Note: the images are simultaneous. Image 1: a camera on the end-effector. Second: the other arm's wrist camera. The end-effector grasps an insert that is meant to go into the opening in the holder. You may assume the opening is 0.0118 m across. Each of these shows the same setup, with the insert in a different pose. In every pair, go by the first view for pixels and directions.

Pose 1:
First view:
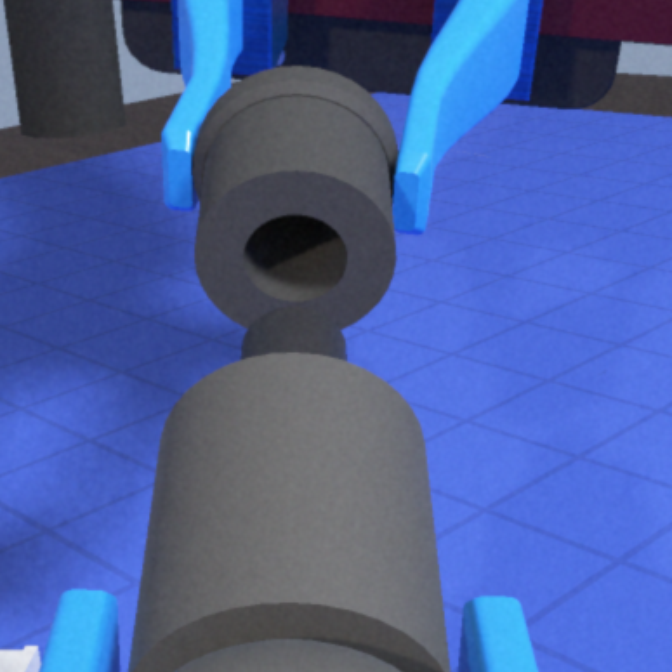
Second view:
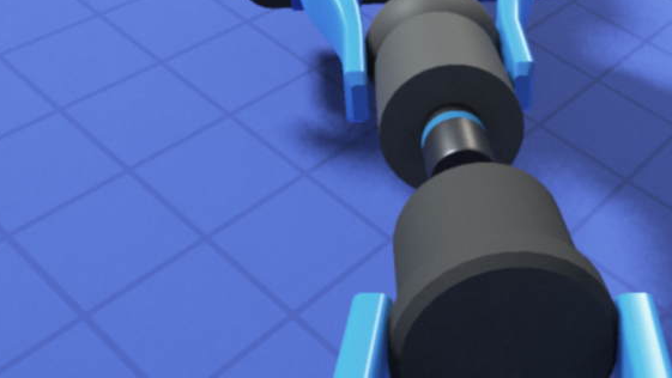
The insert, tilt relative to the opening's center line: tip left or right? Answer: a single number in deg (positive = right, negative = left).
0
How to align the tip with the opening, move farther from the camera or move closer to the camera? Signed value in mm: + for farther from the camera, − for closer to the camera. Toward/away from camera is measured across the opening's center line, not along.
0
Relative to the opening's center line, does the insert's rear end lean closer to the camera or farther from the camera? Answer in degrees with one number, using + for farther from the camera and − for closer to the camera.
0
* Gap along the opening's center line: 16 mm

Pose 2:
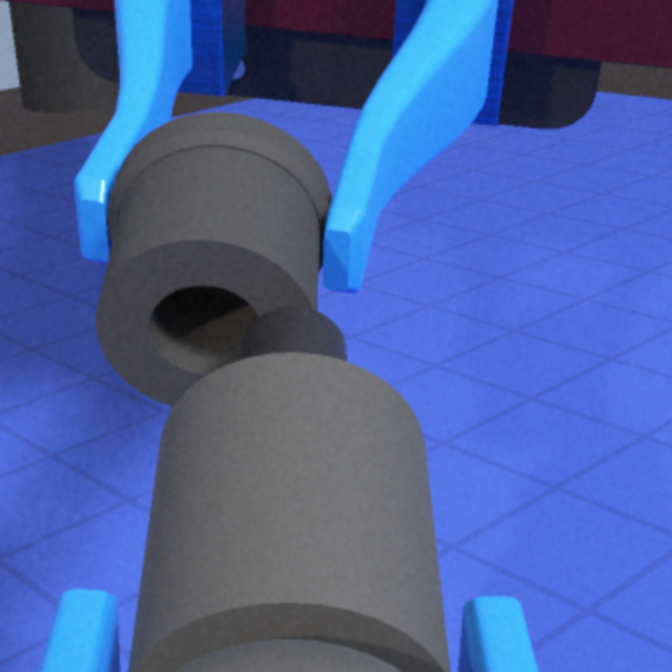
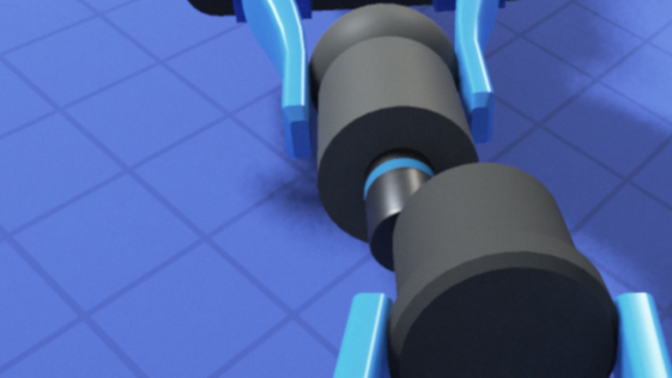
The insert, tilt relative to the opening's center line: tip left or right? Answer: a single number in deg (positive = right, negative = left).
-1
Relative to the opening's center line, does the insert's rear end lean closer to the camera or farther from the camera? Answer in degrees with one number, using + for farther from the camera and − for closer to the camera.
-2
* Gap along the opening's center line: 1 mm

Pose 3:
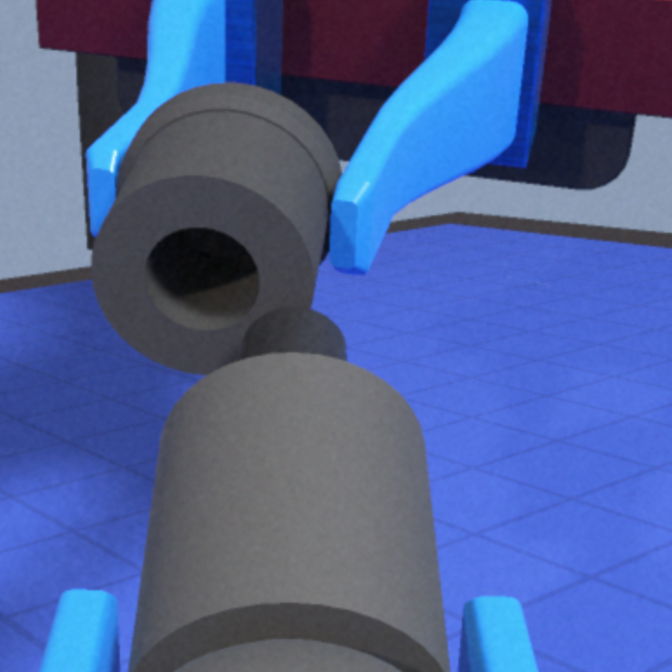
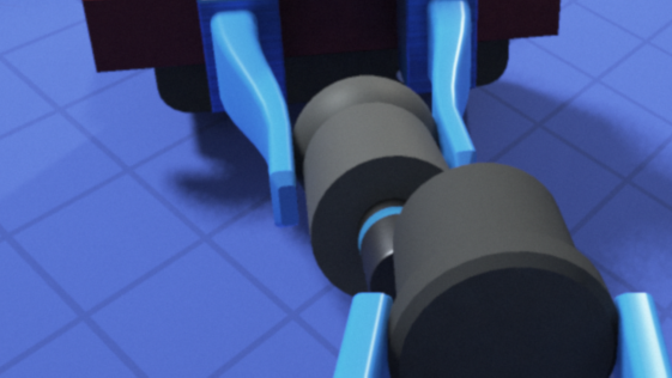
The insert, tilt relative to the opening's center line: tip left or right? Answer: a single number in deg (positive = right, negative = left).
-7
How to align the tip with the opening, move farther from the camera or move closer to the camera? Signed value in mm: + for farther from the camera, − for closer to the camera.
-4
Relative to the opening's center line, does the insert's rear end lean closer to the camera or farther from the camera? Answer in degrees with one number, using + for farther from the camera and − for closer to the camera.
5
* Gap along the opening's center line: 1 mm
